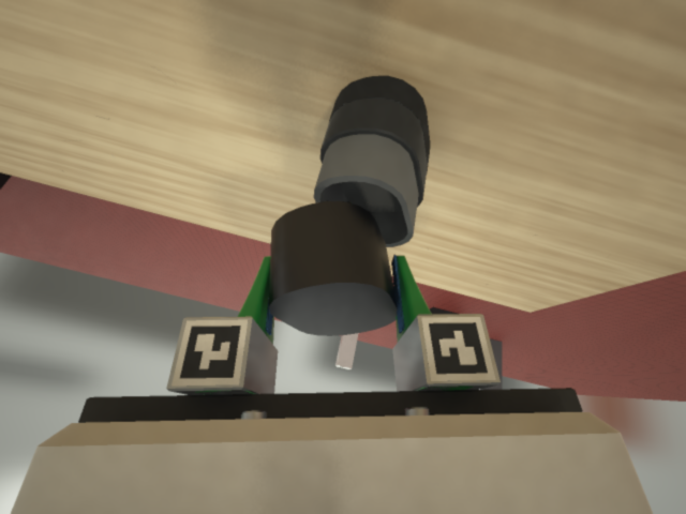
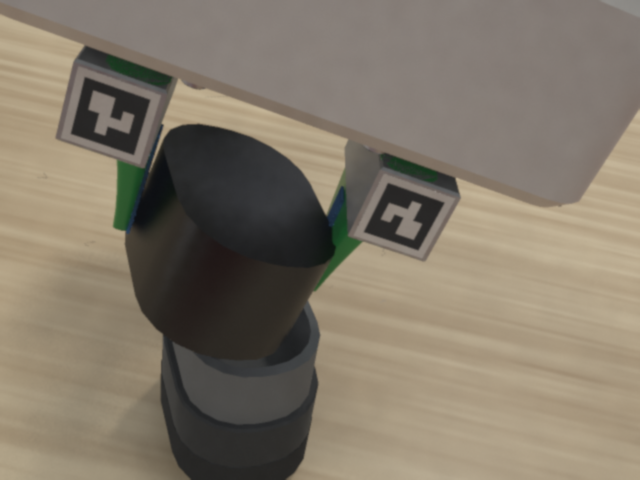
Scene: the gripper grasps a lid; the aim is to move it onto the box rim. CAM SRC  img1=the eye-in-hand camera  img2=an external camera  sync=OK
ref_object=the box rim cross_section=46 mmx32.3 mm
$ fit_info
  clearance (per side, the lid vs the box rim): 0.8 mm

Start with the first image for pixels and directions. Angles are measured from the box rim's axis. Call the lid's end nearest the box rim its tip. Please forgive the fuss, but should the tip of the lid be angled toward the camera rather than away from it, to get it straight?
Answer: Yes
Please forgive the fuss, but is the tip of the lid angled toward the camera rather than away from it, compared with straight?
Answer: No
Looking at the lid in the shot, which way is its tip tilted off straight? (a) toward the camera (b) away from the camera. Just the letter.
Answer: b
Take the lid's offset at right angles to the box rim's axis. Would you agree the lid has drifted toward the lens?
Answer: No
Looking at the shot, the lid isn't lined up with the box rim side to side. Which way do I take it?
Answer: Right
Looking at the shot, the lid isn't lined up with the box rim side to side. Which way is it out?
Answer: Left
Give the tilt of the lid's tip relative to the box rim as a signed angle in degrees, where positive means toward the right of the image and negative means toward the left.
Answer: -16.6°
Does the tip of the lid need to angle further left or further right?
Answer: Further right
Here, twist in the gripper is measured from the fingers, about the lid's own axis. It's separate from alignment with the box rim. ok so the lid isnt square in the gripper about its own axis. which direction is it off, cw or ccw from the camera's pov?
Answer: ccw
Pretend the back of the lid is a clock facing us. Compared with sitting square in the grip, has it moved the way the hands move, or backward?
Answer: It has moved backward, 19.4°.
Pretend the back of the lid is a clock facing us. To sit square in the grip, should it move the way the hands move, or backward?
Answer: It should move the way the hands move, 19.4°.
